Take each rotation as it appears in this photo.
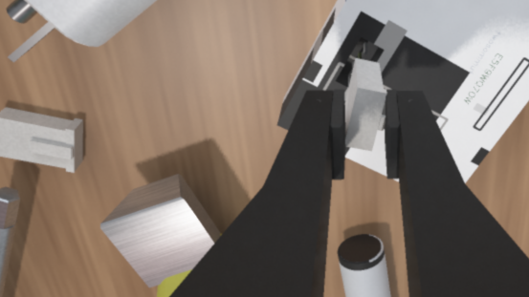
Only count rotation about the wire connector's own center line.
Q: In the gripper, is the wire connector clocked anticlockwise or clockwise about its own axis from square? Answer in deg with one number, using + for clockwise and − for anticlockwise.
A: 13
